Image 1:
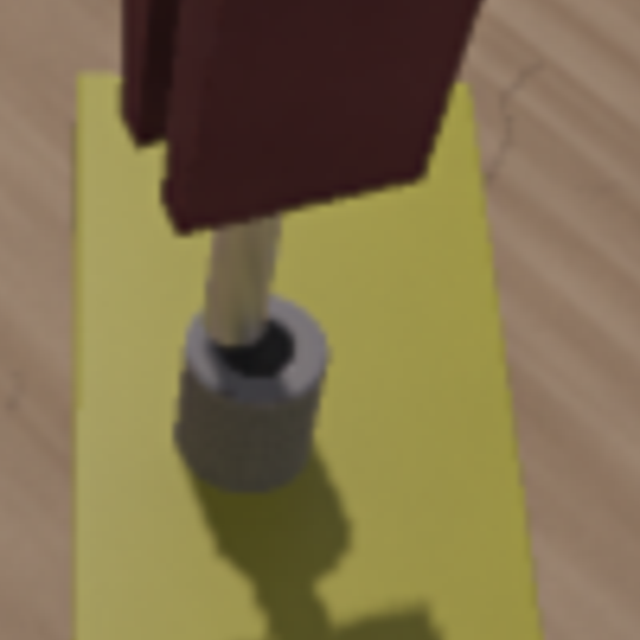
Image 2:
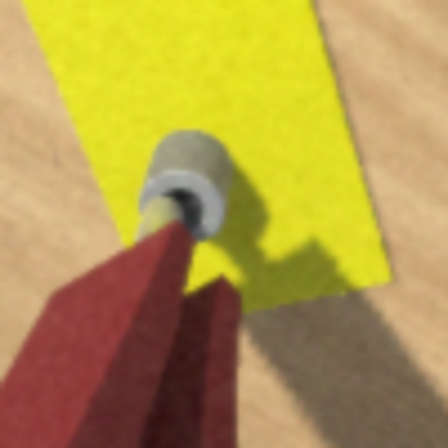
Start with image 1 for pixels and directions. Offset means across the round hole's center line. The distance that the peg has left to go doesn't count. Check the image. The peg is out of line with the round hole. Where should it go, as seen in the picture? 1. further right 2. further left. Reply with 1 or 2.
1
